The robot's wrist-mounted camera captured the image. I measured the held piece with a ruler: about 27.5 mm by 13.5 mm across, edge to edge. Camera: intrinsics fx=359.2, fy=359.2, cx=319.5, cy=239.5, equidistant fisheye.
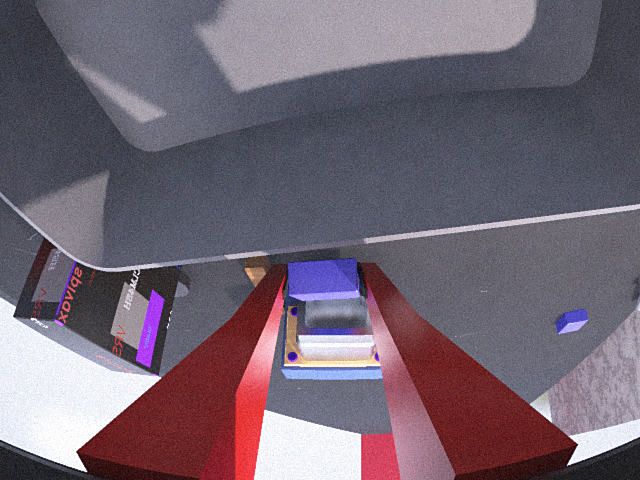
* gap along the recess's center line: 30 mm
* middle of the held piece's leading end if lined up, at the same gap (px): [334, 286]
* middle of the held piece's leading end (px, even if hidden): [329, 285]
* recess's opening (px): [335, 311]
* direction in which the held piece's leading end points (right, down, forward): [0.12, 0.23, 0.96]

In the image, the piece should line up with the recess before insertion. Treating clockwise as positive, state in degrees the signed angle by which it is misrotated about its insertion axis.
-2°

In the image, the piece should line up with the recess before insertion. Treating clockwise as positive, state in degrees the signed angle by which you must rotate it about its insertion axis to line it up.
+2°

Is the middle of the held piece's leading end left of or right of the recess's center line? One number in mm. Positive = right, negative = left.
-2

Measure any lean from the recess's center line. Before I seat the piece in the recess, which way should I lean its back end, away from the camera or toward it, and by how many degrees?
Away from the camera, by 21 degrees.

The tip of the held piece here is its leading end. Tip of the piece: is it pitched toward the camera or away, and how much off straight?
Away, 21°

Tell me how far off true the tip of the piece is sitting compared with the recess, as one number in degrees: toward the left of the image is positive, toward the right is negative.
-5°

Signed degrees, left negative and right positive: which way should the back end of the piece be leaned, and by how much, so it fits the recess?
+5°
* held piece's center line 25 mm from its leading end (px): [323, 278]
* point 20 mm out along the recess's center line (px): [335, 295]
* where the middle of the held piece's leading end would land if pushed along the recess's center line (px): [331, 310]
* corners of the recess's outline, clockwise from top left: [306, 295], [366, 295], [367, 327], [304, 328]
